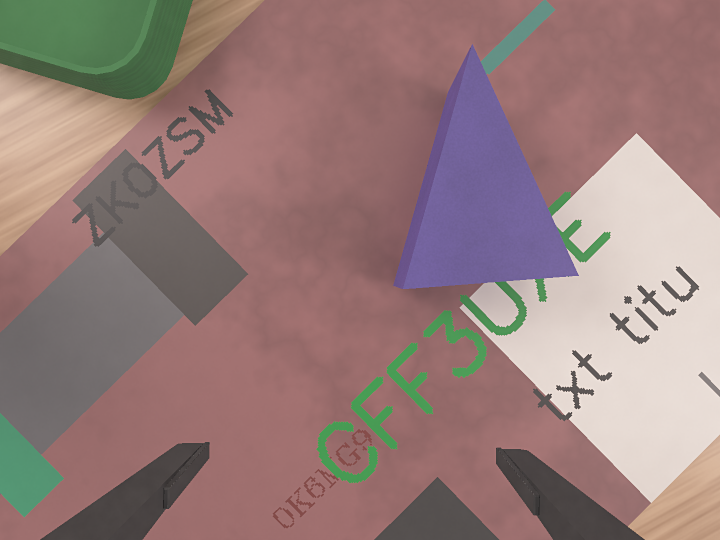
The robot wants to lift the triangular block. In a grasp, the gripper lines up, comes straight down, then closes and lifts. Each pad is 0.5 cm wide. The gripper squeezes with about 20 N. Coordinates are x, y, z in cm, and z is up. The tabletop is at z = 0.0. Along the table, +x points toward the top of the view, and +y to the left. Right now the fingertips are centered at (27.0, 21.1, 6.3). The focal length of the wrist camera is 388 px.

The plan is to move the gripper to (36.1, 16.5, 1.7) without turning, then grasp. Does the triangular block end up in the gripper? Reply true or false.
true
